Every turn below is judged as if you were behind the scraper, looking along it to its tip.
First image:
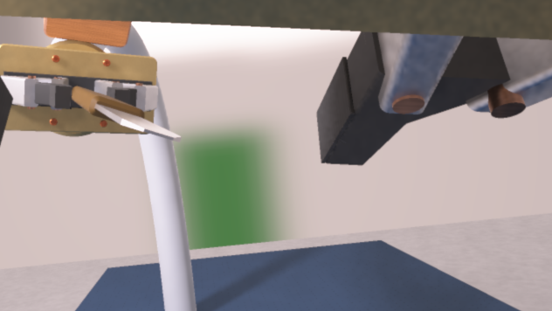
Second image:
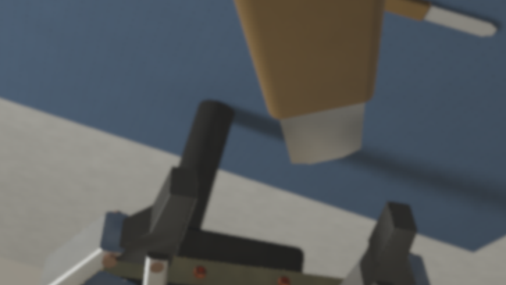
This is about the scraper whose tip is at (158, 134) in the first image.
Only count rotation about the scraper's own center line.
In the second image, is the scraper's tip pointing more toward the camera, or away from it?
away
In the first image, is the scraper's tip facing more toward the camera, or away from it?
toward
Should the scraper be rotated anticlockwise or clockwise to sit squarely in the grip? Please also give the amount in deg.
clockwise, 15 degrees
